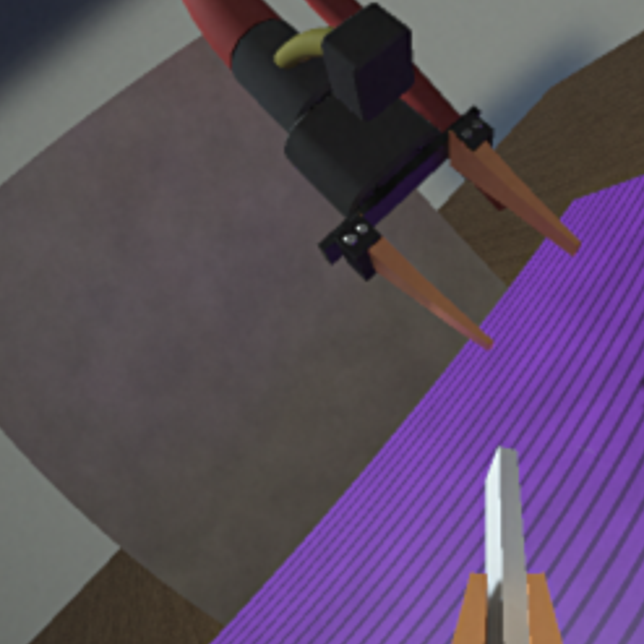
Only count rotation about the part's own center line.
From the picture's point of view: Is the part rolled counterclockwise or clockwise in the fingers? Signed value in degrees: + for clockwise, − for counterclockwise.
17
